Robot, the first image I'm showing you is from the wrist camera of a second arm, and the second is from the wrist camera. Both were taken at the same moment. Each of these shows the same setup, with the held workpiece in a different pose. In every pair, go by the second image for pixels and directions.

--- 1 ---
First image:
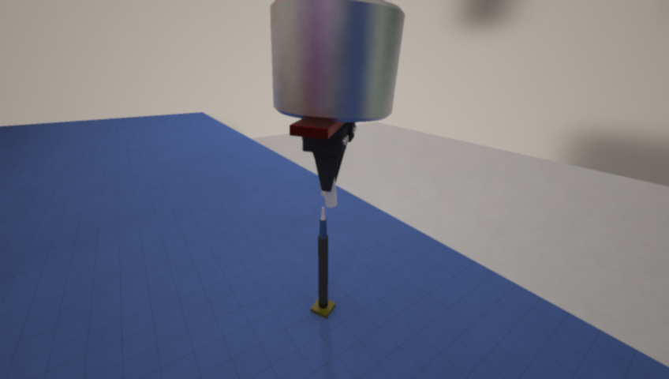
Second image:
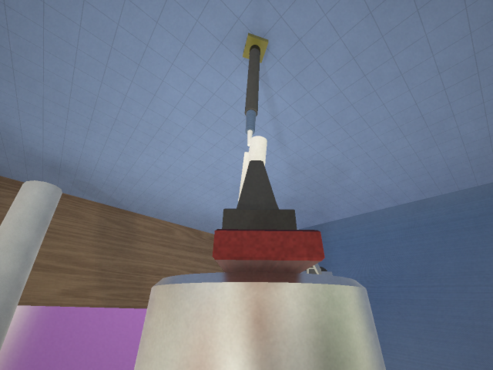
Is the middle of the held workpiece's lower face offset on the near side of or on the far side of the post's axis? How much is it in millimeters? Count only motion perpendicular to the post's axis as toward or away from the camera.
near side, 6 mm
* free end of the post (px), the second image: [249, 145]
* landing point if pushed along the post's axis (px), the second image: [258, 139]

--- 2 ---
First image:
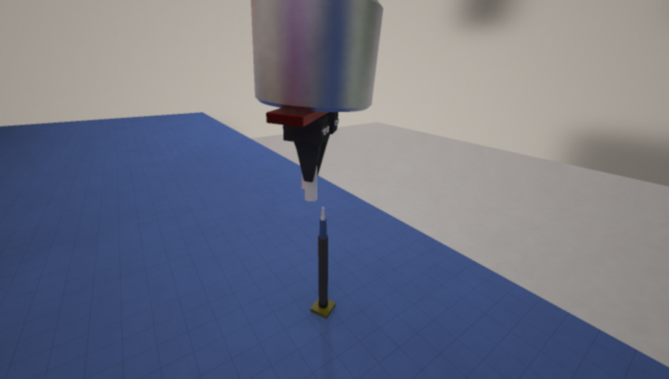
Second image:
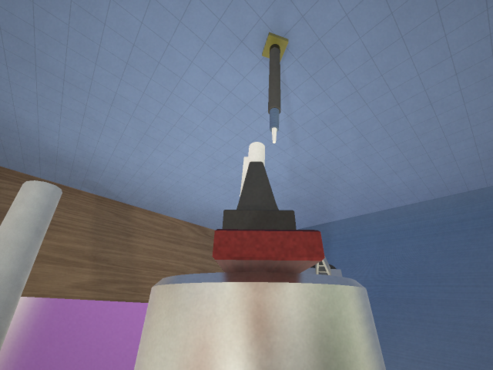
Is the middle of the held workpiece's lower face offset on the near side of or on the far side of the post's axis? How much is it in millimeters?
near side, 2 mm
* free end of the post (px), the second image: [274, 142]
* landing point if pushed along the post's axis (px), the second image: [257, 140]

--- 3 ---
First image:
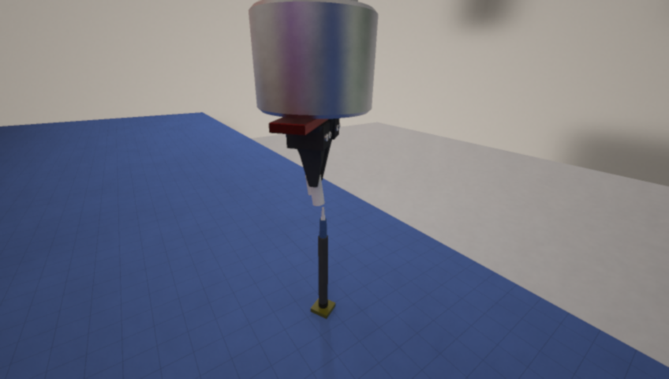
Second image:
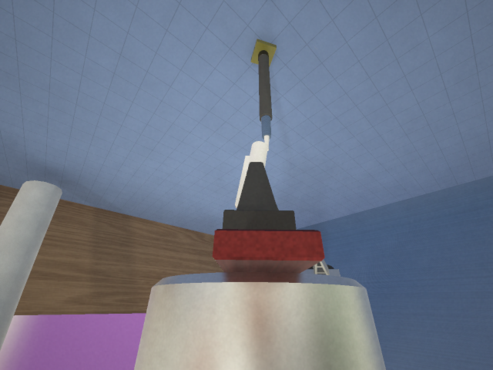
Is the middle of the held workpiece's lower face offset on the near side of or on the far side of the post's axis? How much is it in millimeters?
near side, 5 mm
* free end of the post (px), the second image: [267, 150]
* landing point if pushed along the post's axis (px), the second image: [259, 145]

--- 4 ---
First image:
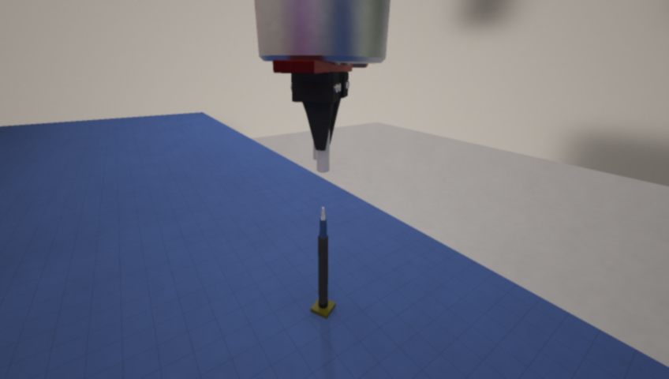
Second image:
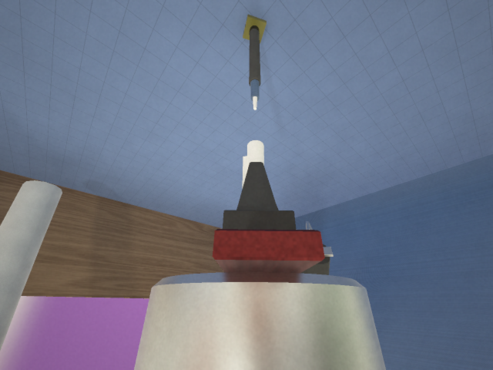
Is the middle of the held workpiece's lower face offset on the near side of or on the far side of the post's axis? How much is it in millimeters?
0 mm
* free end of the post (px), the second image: [255, 108]
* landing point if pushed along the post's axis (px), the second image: [255, 108]
